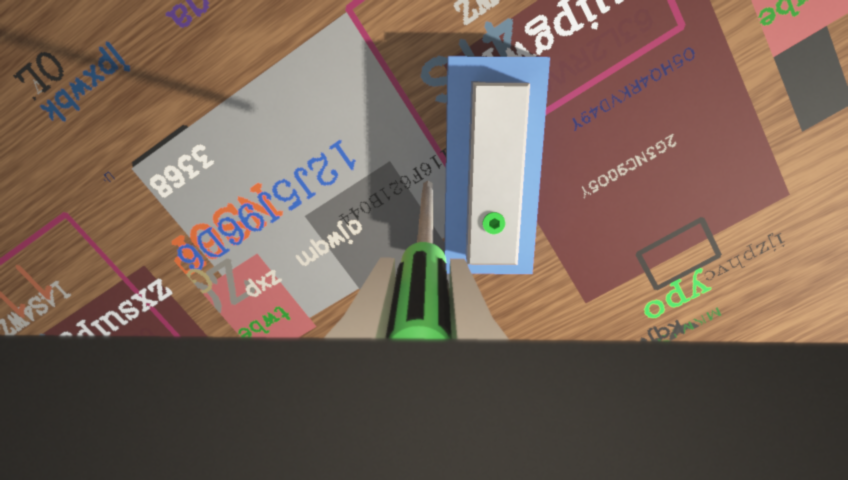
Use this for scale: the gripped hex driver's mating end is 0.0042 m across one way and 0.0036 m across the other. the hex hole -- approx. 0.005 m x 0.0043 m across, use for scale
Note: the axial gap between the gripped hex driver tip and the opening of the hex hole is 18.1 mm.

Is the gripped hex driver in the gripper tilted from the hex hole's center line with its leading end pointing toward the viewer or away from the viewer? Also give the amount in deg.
0 deg

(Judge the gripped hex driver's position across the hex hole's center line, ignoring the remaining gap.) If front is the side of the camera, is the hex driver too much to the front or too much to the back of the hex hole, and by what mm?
Too much to the front, 26.5 mm.

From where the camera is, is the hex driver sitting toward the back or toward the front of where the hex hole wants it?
front

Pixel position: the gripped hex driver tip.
(427, 185)

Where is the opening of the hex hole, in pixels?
(494, 223)

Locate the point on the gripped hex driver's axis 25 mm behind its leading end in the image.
(426, 203)

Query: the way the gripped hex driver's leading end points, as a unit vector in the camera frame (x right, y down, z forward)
[0.01, -0.35, 0.94]

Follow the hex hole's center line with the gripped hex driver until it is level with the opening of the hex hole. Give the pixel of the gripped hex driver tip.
(428, 175)
